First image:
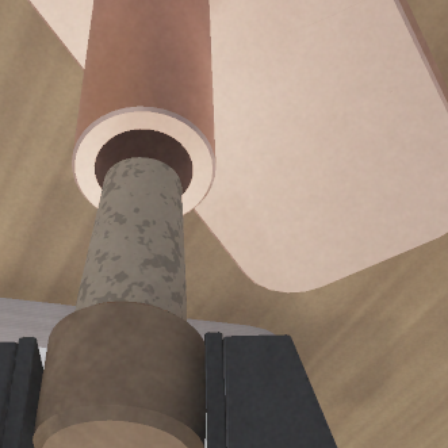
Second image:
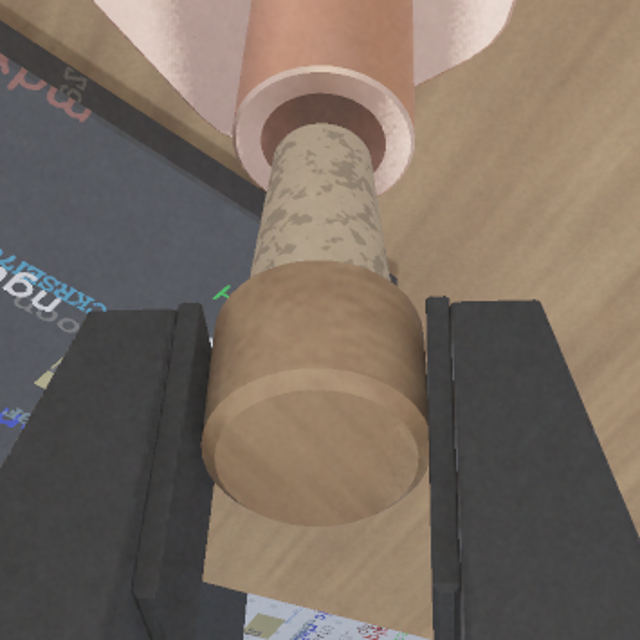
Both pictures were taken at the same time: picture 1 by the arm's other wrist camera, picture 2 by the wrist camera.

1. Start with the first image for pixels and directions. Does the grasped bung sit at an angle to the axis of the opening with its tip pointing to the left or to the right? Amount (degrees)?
1.7° right
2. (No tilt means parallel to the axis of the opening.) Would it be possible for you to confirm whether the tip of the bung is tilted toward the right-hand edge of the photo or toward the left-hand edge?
It is tilted toward the right-hand edge.
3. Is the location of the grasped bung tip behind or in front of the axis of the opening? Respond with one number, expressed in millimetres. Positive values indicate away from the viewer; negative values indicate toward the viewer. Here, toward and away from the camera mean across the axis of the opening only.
0
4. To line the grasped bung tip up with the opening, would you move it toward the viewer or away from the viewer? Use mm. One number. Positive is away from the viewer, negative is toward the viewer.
0
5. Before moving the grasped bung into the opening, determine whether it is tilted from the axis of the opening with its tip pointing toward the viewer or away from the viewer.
Toward
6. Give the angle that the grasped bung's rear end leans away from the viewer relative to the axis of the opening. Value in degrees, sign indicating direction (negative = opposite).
6.0
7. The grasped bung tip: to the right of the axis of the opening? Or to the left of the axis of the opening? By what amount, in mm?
0 mm
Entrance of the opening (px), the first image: (143, 170)
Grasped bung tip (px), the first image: (142, 186)
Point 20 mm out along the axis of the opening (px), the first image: (138, 288)
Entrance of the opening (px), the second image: (323, 144)
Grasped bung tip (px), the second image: (322, 165)
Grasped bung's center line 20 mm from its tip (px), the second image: (319, 308)
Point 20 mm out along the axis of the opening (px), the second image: (313, 298)
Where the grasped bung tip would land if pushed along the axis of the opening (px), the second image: (323, 144)
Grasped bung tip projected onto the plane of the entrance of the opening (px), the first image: (143, 170)
